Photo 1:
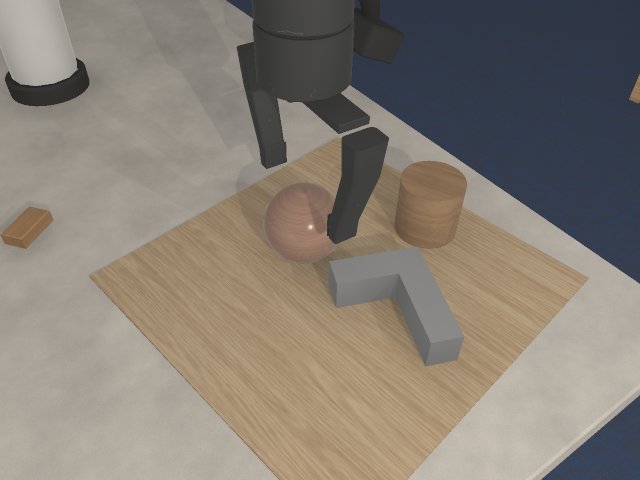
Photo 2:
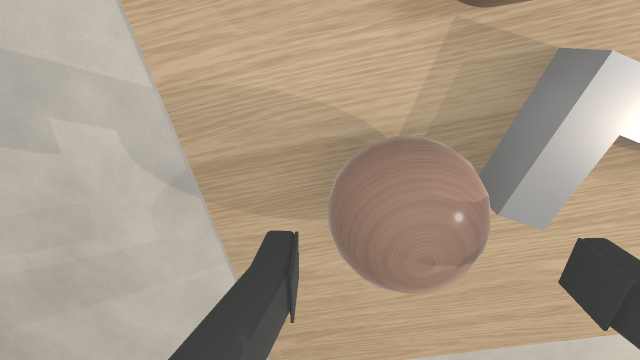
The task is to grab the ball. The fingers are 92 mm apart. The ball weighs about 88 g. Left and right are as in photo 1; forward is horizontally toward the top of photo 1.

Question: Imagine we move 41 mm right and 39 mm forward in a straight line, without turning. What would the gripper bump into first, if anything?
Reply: Nothing
